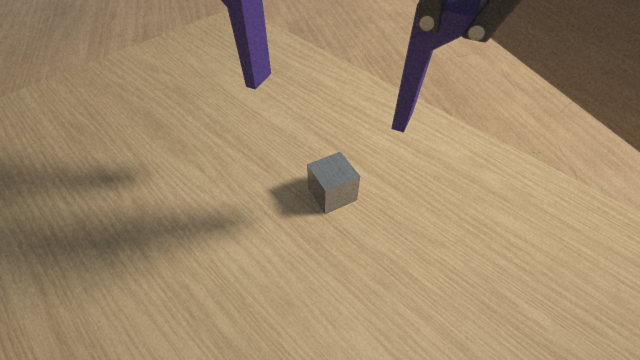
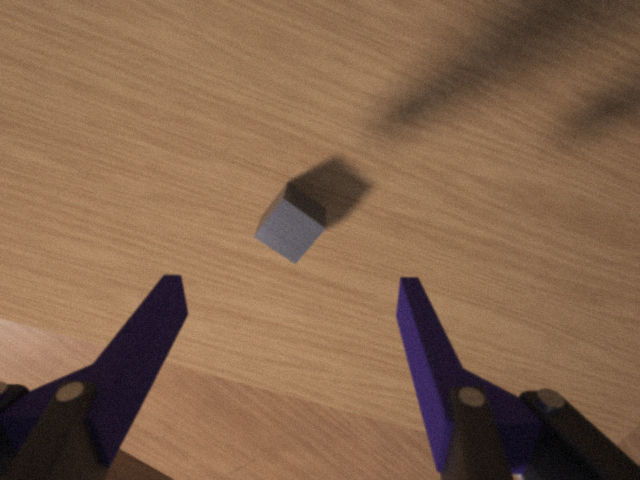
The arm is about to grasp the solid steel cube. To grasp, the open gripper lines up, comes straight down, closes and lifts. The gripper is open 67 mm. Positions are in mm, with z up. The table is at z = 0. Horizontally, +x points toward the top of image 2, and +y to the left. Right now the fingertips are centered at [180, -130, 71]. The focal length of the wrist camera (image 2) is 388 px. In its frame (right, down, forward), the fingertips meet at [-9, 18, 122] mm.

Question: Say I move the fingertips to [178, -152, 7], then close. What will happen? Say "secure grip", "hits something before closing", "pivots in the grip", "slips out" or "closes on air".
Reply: hits something before closing

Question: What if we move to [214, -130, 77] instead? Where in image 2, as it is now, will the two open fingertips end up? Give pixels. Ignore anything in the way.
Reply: [156, 203] and [413, 205]

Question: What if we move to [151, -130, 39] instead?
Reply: [219, 308] and [379, 310]

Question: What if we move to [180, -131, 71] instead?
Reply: [186, 295] and [399, 297]
